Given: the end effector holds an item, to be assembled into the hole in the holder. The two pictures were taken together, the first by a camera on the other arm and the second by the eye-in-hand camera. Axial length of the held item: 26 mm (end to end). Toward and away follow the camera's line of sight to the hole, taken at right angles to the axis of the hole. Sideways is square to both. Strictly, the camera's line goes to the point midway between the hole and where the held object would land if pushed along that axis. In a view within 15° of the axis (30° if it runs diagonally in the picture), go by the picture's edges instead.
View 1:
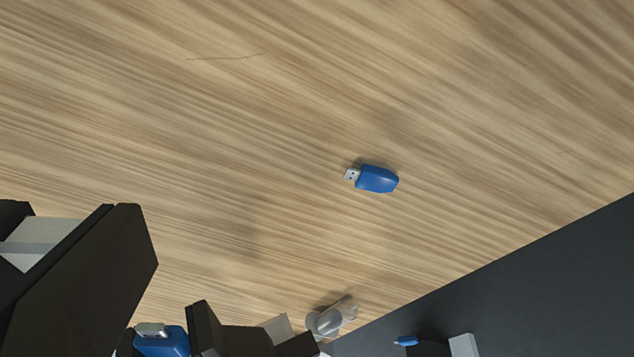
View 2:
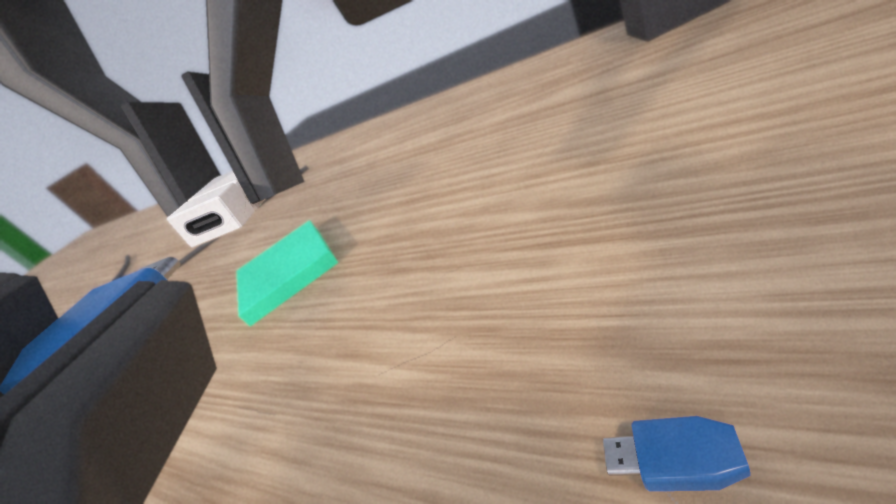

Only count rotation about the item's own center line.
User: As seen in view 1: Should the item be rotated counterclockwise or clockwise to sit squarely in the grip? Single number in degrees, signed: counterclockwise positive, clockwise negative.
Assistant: 25

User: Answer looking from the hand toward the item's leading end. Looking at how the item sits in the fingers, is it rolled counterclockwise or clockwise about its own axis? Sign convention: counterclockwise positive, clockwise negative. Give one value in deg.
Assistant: 25

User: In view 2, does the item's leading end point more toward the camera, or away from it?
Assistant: Away

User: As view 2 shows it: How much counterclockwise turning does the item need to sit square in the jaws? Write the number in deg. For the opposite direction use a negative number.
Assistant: -25

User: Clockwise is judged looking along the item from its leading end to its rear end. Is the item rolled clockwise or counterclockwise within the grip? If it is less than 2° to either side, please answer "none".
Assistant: Clockwise
